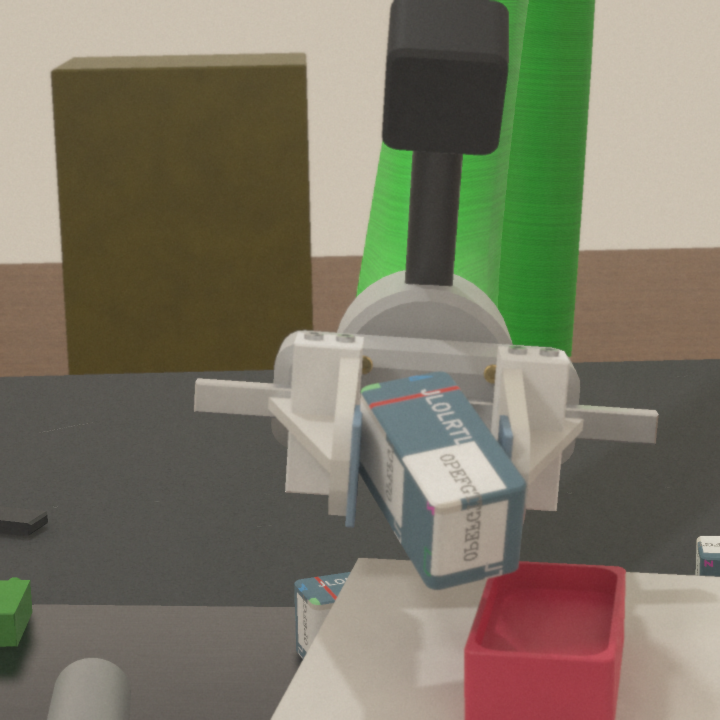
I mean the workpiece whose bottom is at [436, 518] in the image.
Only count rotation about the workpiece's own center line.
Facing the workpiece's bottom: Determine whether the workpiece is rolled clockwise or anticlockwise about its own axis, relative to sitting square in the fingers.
Clockwise
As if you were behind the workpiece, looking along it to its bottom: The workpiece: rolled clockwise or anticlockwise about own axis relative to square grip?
Anticlockwise
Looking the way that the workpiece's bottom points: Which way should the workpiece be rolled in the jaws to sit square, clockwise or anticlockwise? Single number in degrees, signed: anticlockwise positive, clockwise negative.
-23
